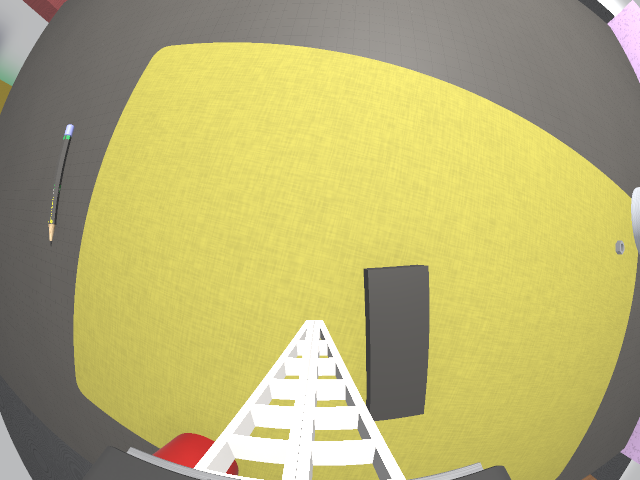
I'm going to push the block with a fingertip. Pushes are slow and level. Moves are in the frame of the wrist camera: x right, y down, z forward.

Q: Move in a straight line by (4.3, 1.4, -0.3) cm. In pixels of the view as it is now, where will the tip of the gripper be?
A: (388, 345)

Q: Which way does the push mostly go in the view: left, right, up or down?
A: right

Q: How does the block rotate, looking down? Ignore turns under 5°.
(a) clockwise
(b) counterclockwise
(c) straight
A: c
